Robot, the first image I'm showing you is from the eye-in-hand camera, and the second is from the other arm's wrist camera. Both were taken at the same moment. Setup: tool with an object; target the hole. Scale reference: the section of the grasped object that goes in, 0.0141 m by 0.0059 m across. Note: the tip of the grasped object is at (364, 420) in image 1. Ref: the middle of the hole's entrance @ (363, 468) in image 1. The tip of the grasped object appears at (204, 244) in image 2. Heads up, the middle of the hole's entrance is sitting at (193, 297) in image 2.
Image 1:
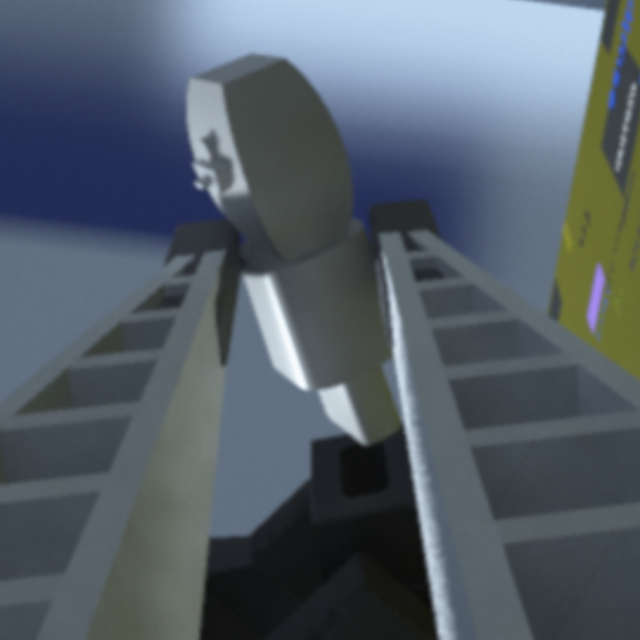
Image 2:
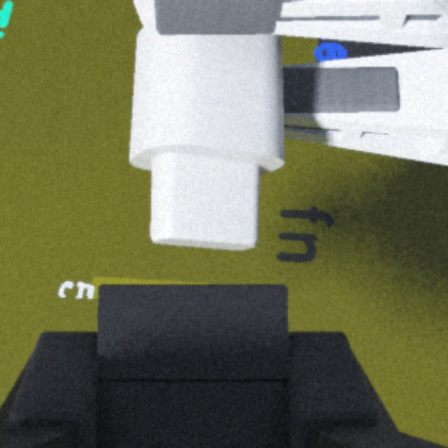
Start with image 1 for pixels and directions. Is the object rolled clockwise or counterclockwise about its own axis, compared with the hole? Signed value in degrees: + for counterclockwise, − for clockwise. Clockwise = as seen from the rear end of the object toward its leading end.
23

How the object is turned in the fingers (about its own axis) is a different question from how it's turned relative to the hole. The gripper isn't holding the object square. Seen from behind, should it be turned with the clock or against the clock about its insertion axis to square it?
It should be turned with the clock.

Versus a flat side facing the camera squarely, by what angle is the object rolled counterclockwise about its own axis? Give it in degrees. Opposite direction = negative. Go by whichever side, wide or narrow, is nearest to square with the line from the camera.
17
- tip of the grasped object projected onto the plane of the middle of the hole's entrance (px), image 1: (373, 471)

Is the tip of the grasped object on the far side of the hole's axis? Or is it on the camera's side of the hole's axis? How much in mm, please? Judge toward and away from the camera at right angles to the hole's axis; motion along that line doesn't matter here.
camera's side, 1.6 mm

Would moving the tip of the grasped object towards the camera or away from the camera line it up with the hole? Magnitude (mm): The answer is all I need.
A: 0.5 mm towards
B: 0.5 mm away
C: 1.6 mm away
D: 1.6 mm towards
C
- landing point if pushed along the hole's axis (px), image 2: (204, 300)
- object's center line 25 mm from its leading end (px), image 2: (209, 54)
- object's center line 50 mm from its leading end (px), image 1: (238, 73)

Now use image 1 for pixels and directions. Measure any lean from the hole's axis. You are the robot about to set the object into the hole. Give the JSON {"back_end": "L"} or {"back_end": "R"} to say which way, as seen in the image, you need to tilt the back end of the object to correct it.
{"back_end": "R"}

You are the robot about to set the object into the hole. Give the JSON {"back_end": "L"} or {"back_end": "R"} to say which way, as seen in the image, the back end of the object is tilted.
{"back_end": "L"}

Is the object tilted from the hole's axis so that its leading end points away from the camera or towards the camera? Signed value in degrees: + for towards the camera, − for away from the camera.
-1
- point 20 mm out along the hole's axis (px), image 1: (338, 332)
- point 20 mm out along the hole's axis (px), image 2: (192, 150)
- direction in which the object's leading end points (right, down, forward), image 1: [0.30, 0.92, 0.26]

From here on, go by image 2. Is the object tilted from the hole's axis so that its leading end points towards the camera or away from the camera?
away

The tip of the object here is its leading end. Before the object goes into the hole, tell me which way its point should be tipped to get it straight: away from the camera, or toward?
Toward
